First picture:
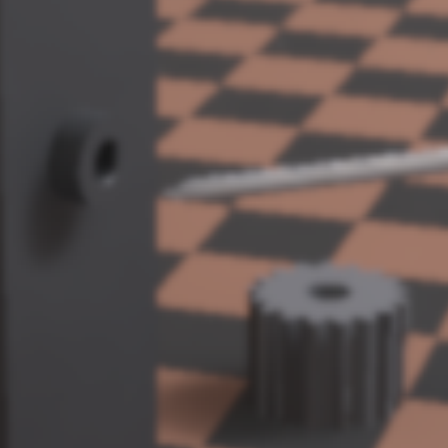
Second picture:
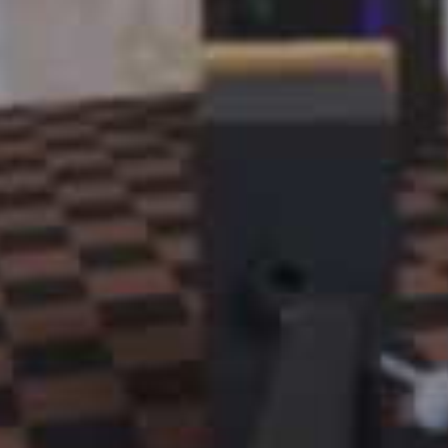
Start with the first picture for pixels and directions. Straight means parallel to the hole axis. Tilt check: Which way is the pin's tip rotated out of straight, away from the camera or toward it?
The tip is rotated 7.8° toward the camera.
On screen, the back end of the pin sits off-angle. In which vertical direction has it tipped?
Up
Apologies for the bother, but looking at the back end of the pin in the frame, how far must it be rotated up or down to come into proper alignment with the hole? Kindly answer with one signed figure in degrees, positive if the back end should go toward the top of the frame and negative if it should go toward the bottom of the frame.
-17.6°
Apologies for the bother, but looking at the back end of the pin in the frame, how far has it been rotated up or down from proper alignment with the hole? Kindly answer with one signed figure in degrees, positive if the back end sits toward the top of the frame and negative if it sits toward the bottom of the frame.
+17.6°
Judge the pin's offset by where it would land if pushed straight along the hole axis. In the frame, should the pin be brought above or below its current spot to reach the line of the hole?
Above
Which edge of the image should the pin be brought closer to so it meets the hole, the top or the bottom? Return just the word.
top
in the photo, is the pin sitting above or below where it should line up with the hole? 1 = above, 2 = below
2
